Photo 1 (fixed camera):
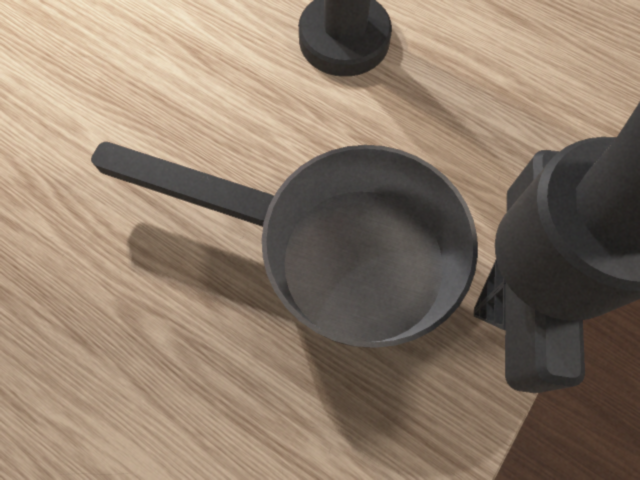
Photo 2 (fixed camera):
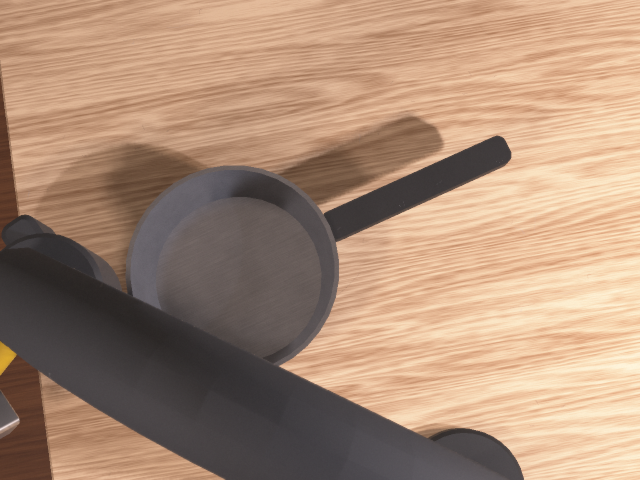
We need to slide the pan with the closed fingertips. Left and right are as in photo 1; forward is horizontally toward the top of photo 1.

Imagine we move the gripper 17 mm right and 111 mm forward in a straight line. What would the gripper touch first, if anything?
Nothing
